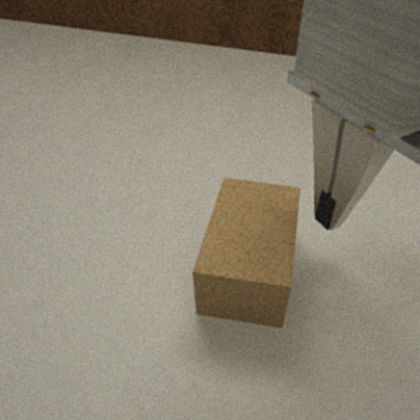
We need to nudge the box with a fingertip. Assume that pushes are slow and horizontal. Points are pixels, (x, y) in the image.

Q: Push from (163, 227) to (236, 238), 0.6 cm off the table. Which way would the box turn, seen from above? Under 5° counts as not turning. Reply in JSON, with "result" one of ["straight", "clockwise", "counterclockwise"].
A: {"result": "clockwise"}
